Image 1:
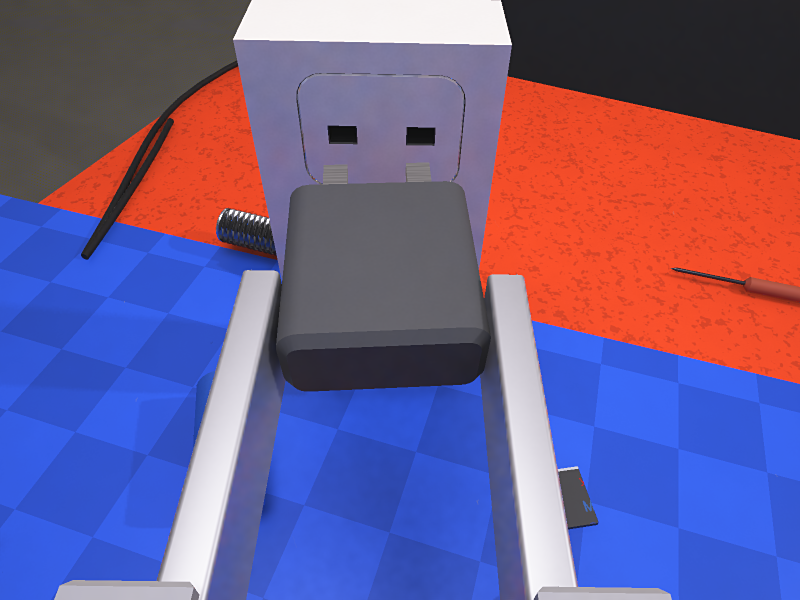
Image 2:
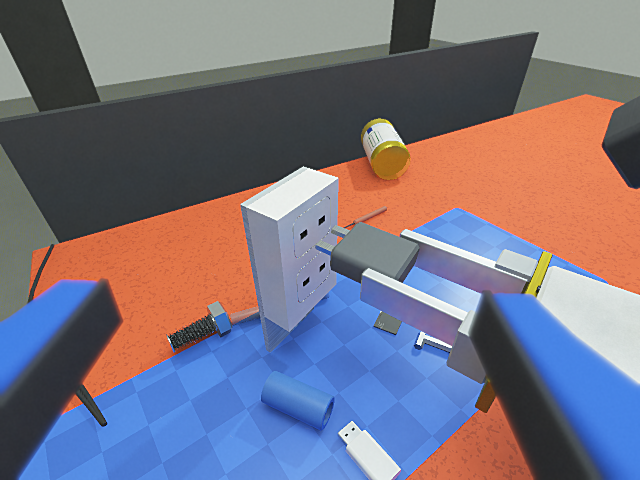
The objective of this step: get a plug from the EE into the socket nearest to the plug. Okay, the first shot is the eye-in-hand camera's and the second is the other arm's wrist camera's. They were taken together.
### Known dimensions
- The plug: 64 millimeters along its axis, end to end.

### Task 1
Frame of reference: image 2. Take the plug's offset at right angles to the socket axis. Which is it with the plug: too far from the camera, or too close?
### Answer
Too far from the camera, 1.1 mm.
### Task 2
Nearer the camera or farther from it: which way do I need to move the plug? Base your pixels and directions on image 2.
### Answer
Nearer the camera.
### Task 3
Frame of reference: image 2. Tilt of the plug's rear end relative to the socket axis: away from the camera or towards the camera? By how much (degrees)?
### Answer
away, 6°
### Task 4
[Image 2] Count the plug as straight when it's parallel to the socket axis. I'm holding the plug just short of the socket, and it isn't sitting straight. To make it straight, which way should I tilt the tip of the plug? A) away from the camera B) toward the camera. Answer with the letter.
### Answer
A
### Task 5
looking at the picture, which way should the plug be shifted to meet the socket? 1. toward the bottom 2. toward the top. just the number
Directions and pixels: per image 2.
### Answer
2
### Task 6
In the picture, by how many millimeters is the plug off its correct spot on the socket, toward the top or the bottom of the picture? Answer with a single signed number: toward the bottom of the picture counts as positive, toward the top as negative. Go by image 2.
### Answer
+2.5 mm
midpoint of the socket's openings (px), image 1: (381, 135)
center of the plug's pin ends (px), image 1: (376, 168)
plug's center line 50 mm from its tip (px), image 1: (383, 315)
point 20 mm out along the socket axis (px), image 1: (378, 178)
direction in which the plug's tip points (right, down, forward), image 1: [-0.06, -0.78, 0.63]
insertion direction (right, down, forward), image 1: [0.01, -0.73, 0.68]
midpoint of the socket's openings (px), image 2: (313, 227)
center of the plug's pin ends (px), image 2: (325, 236)
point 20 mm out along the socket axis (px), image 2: (335, 236)
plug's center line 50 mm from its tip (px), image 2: (388, 263)
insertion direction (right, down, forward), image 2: [-0.79, -0.37, 0.49]
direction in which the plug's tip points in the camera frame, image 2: [-0.83, -0.38, 0.40]
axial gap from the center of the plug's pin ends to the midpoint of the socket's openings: 12.0 mm
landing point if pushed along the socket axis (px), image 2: (312, 230)
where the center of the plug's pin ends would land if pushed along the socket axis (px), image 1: (378, 143)
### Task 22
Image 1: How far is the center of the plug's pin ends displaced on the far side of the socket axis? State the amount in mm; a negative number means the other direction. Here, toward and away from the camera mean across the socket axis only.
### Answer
2.7
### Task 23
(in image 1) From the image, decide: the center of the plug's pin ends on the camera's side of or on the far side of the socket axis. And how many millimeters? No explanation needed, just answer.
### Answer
far side, 2.7 mm
